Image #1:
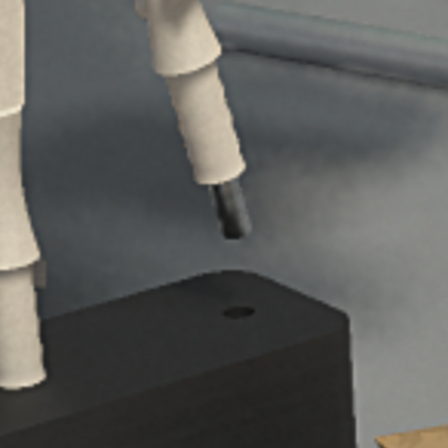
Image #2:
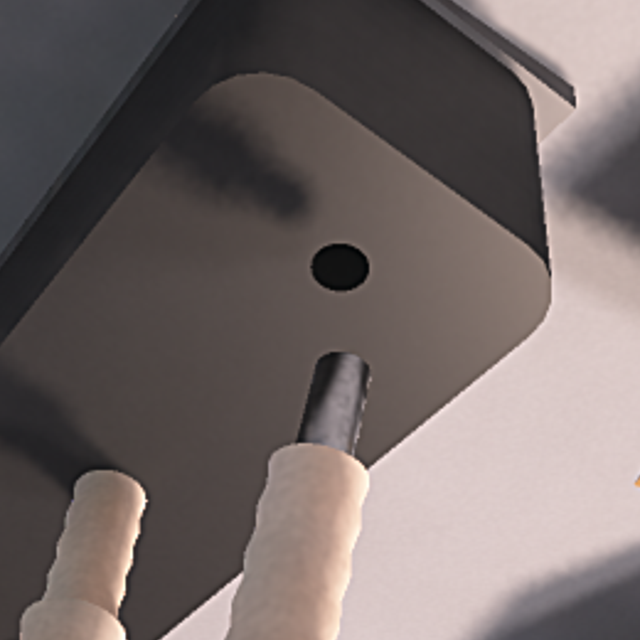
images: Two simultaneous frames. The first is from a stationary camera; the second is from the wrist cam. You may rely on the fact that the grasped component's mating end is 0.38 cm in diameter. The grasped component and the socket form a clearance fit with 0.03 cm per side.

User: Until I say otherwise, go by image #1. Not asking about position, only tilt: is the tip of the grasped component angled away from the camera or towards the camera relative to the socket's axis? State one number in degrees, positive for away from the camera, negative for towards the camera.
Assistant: +8.4

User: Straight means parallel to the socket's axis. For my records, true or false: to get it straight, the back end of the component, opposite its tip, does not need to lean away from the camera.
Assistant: False

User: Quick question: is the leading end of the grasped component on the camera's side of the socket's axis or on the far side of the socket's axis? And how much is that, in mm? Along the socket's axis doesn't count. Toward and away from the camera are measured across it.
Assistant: 0.8 mm to the camera's side

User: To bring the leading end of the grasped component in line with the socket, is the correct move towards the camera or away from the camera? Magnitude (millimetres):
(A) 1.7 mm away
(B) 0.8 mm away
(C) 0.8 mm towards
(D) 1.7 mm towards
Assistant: B

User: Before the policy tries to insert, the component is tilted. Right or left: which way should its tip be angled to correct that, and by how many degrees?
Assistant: Left, 10.6 degrees

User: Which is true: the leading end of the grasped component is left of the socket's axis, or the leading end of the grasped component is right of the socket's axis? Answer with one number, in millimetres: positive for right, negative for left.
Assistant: +0.6

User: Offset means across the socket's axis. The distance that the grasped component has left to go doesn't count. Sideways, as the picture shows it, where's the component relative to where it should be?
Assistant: Too far right
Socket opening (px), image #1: (238, 312)
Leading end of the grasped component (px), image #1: (237, 232)
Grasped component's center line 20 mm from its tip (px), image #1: (195, 88)
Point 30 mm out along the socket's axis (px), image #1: (220, 80)
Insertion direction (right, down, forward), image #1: [0.09, 0.88, 0.46]
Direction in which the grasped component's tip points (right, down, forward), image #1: [0.27, 0.78, 0.57]
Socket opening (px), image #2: (340, 267)
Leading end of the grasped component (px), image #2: (343, 368)
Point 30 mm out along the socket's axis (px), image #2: (308, 578)
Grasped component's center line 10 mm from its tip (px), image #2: (314, 491)
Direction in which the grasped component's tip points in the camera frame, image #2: [0.26, -0.79, 0.56]
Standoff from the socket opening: 10.8 mm
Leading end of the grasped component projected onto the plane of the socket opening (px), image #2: (352, 274)
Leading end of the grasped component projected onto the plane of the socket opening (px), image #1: (243, 314)

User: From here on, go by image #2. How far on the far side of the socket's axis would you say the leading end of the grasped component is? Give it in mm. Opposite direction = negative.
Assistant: +0.5

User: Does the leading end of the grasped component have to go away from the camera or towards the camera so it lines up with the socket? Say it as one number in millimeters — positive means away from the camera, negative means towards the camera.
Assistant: -0.5

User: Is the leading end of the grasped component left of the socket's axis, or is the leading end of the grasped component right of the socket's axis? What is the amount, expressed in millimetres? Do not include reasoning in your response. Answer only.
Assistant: 0.9 mm right

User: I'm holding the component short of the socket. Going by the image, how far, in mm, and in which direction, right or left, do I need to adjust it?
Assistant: 0.9 mm, left
